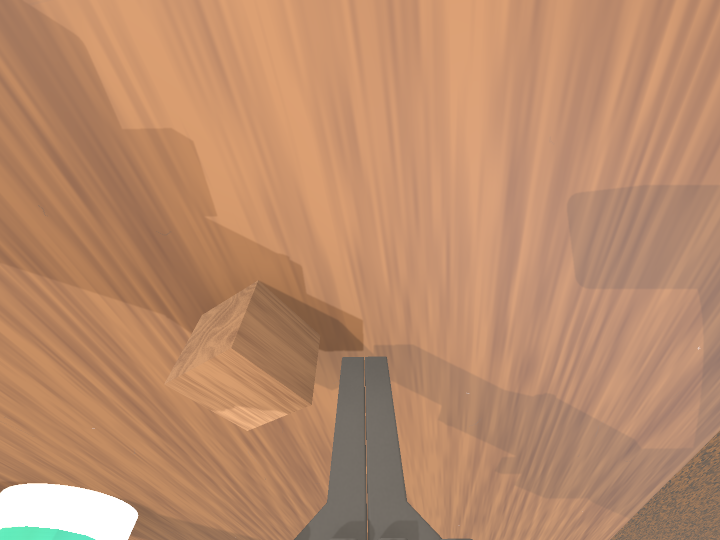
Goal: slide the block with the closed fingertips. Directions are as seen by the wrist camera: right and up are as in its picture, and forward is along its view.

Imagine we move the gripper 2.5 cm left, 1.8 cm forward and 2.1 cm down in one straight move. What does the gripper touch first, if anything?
Nothing
